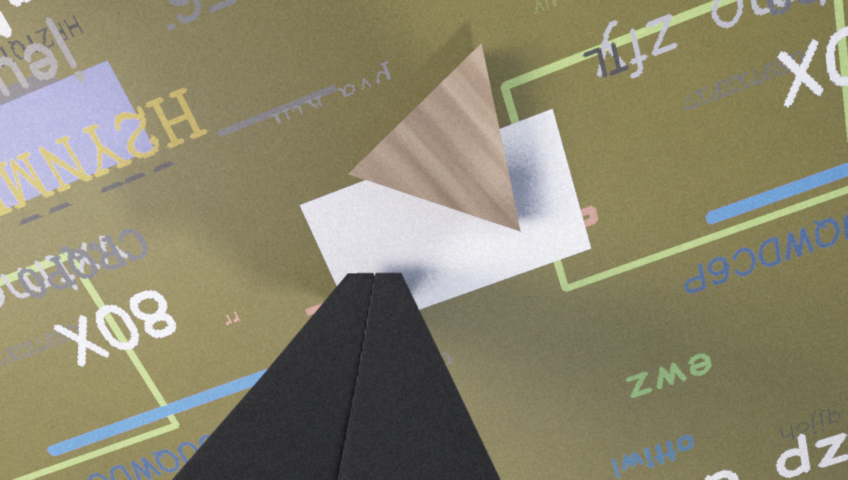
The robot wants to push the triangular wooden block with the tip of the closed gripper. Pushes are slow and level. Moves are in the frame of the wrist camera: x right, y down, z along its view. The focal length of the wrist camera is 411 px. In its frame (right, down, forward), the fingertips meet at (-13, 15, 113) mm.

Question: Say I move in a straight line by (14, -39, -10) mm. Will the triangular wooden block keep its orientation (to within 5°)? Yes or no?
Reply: No

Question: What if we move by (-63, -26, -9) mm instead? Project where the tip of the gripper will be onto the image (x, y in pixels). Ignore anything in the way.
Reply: (122, 194)
